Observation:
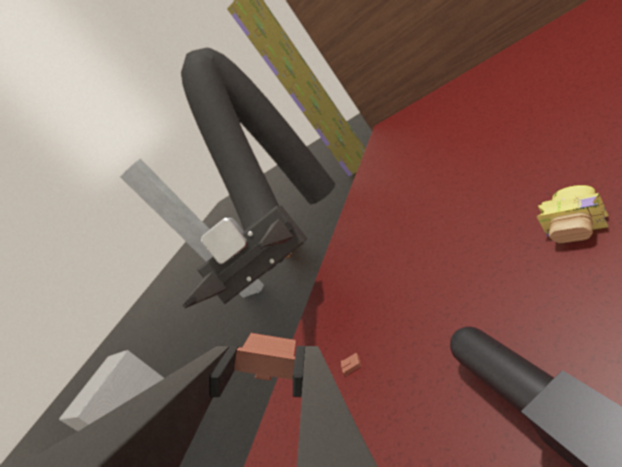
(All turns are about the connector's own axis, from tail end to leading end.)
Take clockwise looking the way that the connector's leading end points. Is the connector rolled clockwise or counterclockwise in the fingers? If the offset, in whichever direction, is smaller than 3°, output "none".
Clockwise

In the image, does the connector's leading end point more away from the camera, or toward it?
Away
